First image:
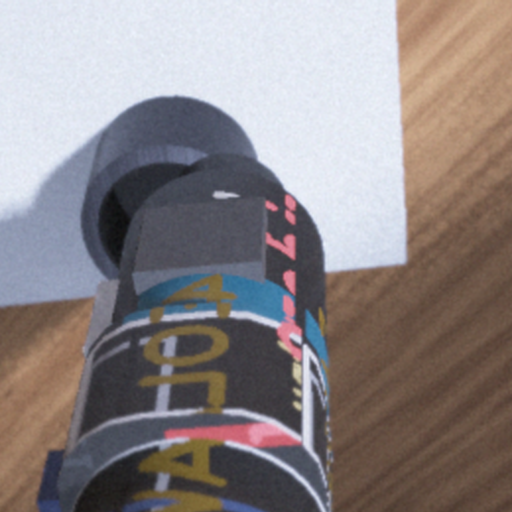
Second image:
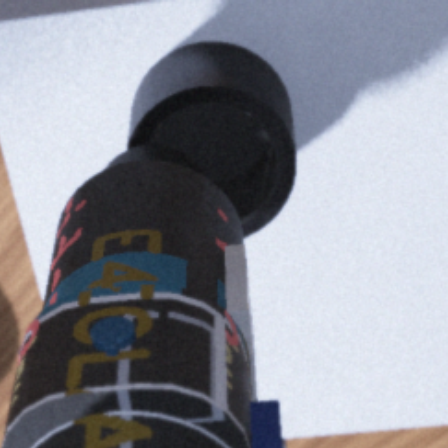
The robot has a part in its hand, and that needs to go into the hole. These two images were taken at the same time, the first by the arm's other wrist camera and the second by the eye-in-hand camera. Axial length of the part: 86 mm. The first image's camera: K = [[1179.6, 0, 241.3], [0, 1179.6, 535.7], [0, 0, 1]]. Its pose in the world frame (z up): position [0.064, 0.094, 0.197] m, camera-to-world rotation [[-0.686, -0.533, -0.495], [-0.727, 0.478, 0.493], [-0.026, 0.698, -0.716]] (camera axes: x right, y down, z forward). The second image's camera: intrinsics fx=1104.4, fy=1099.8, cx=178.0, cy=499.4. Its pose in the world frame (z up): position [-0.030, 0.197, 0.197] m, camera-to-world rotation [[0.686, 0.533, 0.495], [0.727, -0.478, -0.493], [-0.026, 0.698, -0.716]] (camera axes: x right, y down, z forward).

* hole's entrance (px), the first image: (170, 229)
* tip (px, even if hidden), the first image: (229, 207)
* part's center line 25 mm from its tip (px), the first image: (218, 329)
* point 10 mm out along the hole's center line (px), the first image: (163, 274)
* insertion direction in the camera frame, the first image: [0.03, -0.70, 0.72]
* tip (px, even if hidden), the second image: (153, 195)
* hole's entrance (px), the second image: (210, 169)
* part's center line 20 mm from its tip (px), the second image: (147, 283)
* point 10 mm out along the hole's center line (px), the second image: (210, 211)
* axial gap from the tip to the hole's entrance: 0.6 mm
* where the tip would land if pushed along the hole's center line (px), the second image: (153, 193)
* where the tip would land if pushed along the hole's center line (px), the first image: (229, 205)

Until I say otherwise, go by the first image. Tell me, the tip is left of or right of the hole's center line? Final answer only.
right

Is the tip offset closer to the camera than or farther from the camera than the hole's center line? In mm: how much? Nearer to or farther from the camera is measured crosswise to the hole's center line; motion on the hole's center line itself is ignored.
4.1 mm closer

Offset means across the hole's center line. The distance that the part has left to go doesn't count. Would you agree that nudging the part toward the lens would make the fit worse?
Yes

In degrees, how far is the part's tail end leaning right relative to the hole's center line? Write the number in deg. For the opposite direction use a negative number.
-1
